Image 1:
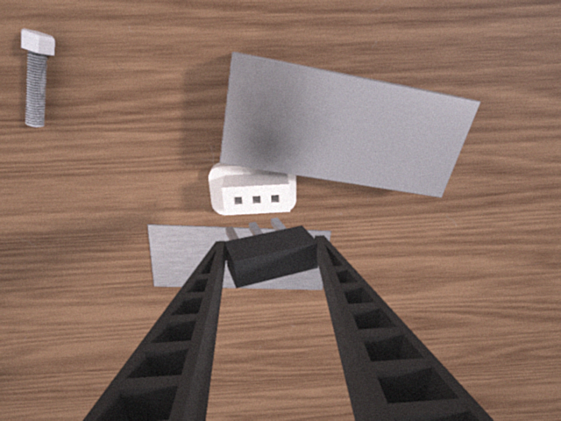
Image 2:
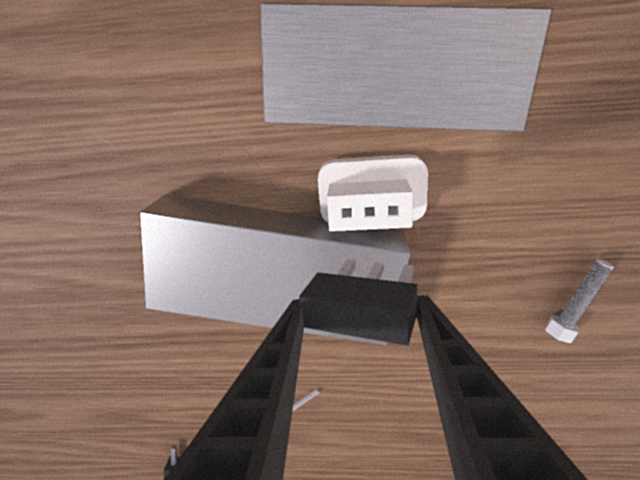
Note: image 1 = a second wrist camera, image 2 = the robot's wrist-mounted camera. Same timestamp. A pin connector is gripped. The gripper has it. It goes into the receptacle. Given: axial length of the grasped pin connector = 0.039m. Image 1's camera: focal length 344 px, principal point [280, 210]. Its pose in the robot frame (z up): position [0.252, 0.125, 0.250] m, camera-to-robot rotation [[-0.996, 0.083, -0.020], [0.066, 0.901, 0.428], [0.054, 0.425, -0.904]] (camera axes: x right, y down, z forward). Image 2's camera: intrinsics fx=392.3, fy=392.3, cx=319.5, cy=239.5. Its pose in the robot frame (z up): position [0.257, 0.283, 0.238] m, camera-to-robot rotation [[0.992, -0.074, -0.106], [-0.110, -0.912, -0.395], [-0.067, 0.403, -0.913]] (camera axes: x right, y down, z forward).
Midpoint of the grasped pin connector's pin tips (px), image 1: [252, 225]
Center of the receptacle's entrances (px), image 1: [256, 200]
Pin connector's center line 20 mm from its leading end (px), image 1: [264, 243]
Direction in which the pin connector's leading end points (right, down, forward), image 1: [-0.35, -0.39, 0.85]
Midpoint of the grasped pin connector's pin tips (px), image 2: [379, 266]
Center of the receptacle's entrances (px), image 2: [370, 212]
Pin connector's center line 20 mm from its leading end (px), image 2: [366, 290]
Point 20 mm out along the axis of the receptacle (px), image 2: [372, 226]
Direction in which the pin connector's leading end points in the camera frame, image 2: [0.36, -0.40, 0.84]
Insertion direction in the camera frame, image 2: [0.07, -0.40, 0.91]
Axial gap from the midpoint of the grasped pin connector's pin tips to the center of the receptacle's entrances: 47.6 mm
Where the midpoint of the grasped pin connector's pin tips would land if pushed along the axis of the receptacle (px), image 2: [372, 223]
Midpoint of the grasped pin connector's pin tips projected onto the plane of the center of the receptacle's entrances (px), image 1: [253, 190]
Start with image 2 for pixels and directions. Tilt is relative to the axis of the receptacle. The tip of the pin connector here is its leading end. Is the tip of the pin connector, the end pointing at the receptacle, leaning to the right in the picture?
Yes
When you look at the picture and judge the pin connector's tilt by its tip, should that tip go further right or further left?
The tip should go further left.
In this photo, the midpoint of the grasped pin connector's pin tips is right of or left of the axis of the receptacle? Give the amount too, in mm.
0.6 mm right
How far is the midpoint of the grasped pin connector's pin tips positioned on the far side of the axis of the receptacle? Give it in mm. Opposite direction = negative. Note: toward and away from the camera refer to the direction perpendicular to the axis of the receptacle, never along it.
6.7
